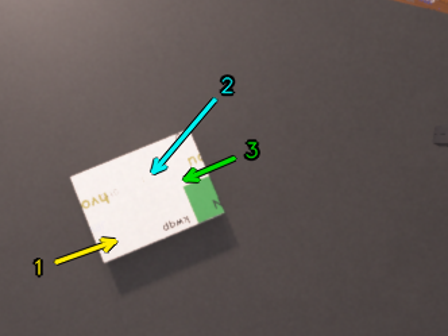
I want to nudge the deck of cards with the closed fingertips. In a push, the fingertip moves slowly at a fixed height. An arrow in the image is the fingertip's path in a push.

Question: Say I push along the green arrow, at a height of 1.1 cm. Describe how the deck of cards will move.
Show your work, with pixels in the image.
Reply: The push goes from [233, 158] to [185, 179].
In the image, it goes mostly left.
The center of mass is at [147, 196].
The push's line passes through the center of mass.
Pushing left, through the center of mass, slides it with almost no turn.
Answer: It slides along with almost no turn.
